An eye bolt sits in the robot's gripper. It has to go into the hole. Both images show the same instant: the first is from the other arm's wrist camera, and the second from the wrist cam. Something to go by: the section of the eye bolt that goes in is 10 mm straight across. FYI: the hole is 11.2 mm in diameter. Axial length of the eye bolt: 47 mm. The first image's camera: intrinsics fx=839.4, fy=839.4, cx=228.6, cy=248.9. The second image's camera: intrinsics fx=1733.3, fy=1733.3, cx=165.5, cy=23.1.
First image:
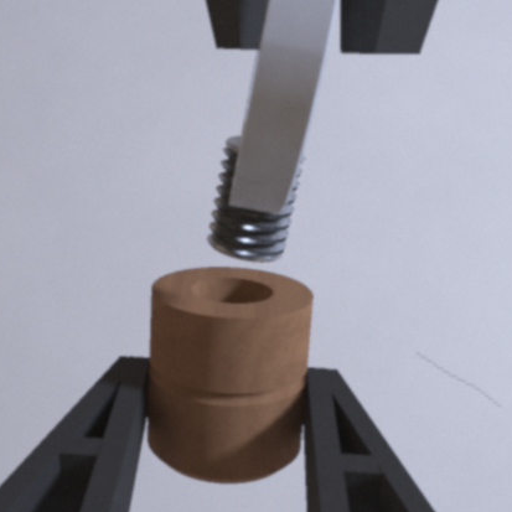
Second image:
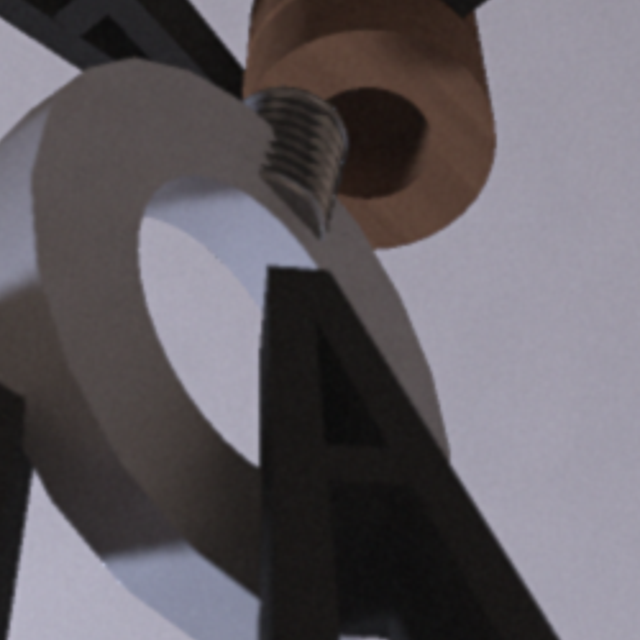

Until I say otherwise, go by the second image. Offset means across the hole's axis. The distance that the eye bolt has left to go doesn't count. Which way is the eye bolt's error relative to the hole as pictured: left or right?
Left
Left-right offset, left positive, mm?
6.5 mm
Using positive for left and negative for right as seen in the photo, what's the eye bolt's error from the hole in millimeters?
+6.5 mm
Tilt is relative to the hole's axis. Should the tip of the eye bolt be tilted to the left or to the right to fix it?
The tip should be tilted to the left.
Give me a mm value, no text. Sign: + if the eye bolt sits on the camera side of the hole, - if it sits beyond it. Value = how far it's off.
5.7
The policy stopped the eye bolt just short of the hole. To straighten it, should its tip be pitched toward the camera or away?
Its tip should be pitched away from the camera.
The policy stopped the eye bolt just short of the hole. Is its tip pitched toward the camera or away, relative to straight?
Its tip is pitched toward the camera.
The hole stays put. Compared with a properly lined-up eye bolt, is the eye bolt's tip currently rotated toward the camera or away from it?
The tip is rotated 2° toward the camera.
